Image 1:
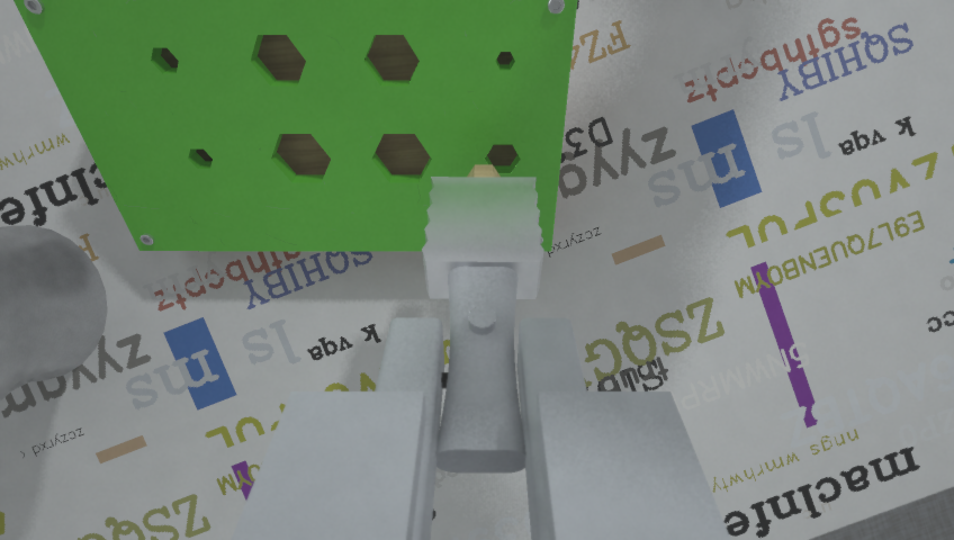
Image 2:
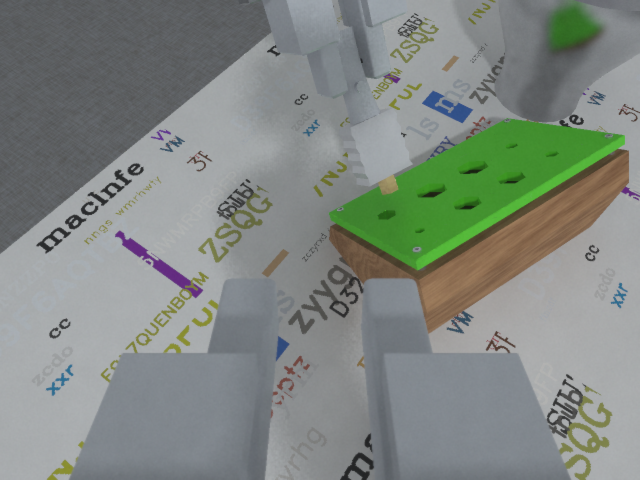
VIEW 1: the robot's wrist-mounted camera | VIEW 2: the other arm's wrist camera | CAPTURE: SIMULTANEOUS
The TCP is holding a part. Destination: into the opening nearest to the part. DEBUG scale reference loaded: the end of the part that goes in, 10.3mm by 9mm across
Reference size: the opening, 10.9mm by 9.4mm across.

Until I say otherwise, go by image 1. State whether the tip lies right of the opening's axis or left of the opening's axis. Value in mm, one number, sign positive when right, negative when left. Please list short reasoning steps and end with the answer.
Tip at (483, 177), opening at (502, 159)
Gap along the axis ≈ 11.8 mm
Pushed straight in, it lands at (483, 160)
Its miss has a component of 19.0 px left
Scale that way ≈ 3.25 px/mm
Offset = 19.0 / 3.25 = 5.8 mm
=> -5.8
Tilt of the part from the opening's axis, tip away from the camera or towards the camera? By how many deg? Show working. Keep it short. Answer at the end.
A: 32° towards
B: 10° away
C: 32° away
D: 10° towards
If it were straight, the part would be seen about 26° from end-on
It's seen about 36° from end-on
Its tail end leans 36 - 26 = 10° away from the camera, so its tip points towards the camera
=> D
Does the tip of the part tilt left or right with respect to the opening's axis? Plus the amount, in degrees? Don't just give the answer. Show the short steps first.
Tip at (483, 177)
50 mm back along its center line: (482, 312)
If it were straight, that would be at (484, 284)
The difference has a component of 3.8 px left
At about 4.63 px/mm, that's 3.8 / 4.63 = 0.8 mm
Its tail end leans asin(0.8 / 50) = 1° that way, so its tip points right
=> 1° right
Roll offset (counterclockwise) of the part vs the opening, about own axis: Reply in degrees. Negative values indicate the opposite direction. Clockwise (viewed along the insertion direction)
0
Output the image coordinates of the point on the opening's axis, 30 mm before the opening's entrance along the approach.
(506, 207)
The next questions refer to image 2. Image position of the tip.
(390, 190)
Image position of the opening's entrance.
(386, 214)
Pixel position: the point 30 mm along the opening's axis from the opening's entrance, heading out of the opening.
(373, 164)
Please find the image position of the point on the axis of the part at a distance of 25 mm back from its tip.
(375, 147)
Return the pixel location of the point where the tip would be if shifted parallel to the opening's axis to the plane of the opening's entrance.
(394, 209)
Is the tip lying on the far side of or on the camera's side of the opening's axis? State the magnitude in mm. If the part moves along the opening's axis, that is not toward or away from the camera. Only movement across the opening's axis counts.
3.1 mm to the far side
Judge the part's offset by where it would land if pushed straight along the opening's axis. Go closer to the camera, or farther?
Closer.
